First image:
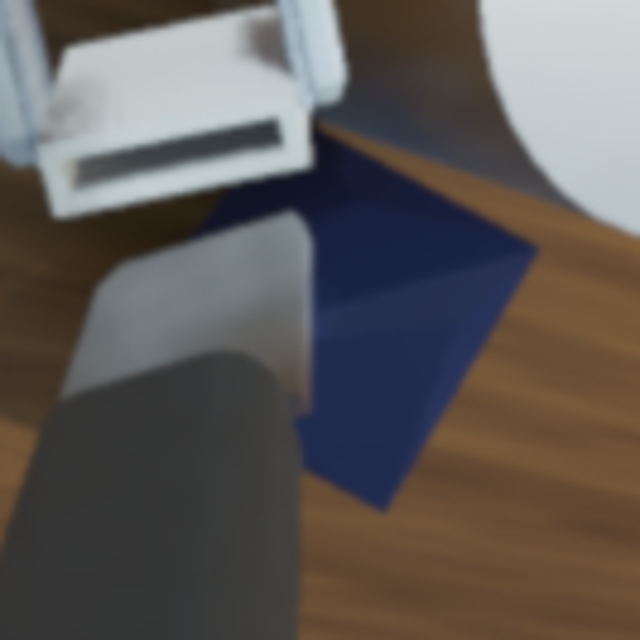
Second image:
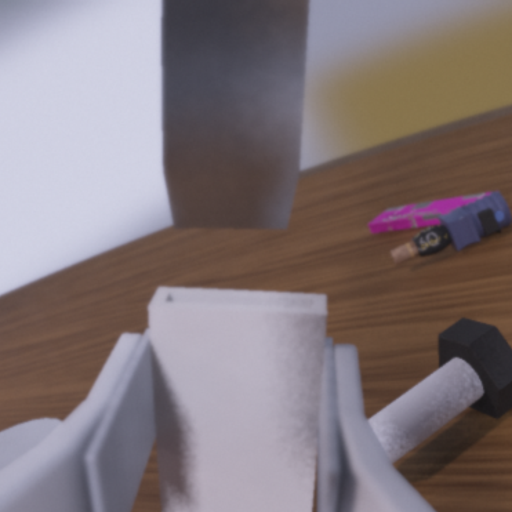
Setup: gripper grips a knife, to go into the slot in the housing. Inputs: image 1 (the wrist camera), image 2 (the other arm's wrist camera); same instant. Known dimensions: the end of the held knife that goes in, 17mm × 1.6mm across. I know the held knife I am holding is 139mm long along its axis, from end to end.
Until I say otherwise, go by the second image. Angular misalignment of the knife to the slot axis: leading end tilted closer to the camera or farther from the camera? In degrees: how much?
5° farther
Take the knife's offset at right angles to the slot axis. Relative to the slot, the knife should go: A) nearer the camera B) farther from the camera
A
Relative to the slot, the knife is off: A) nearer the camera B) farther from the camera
B
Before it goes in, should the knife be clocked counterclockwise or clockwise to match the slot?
clockwise
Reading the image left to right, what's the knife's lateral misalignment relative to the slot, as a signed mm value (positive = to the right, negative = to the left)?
-1.3 mm
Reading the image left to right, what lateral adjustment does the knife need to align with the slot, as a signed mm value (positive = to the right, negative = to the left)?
+1.3 mm
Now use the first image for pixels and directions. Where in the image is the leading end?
[208, 242]
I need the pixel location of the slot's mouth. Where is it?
[173, 155]
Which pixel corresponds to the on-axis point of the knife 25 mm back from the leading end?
[193, 321]
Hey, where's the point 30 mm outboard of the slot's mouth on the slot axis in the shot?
[160, 270]
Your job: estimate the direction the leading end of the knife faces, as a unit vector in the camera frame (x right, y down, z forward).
[0.00, -0.49, 0.87]
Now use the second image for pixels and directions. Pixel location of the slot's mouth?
[239, 299]
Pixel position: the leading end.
[230, 227]
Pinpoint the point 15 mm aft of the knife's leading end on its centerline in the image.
[232, 114]
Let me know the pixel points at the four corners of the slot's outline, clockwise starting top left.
[169, 292], [312, 299], [312, 308], [164, 301]
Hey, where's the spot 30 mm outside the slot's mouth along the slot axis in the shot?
[245, 56]
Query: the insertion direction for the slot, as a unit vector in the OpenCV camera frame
[-0.05, 0.87, 0.48]
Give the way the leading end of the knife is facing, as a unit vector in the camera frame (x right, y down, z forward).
[-0.05, 0.83, 0.56]
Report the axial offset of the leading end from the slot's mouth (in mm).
7.7
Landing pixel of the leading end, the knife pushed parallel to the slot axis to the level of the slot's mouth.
[229, 283]
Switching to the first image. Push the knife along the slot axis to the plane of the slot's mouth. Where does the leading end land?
[209, 214]
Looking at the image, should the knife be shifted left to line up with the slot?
Yes
